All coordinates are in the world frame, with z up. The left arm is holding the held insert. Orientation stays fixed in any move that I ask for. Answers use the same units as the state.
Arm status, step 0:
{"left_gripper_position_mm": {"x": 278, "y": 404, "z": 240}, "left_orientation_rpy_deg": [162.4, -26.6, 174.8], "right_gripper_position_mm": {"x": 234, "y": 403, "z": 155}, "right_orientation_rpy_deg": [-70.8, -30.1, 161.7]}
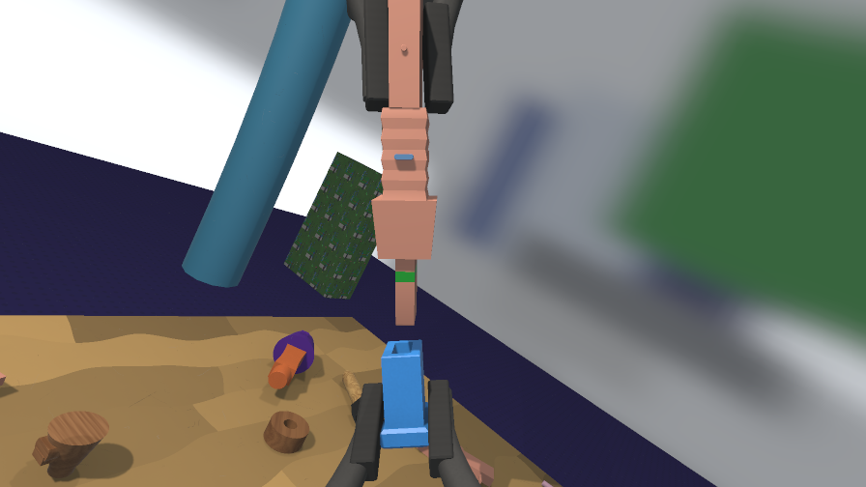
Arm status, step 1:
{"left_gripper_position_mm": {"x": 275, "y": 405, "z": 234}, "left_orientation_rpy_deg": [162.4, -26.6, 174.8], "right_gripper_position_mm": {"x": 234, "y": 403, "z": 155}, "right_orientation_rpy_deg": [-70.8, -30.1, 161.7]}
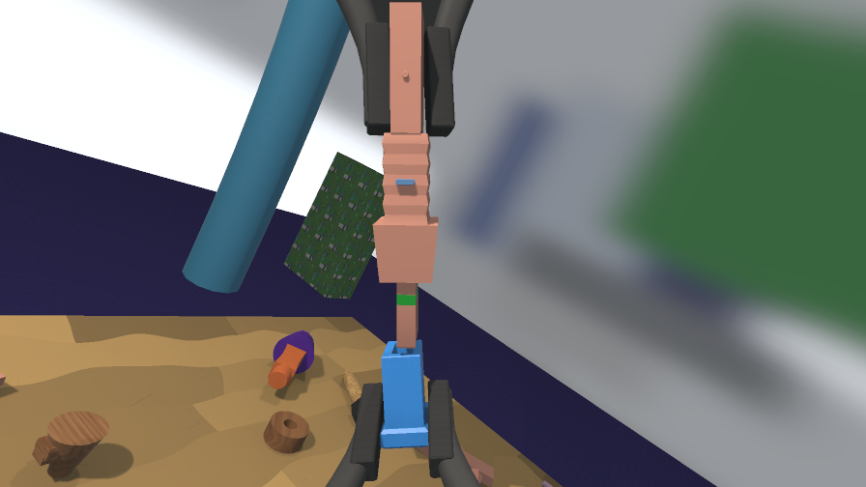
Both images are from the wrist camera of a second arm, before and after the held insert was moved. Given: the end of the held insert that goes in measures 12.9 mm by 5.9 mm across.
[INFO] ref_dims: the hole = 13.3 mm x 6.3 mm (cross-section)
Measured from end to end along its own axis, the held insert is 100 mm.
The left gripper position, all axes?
{"x": 275, "y": 405, "z": 234}
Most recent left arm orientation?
[162.4, -26.6, 174.8]
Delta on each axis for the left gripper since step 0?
{"x": -3, "y": 1, "z": -6}
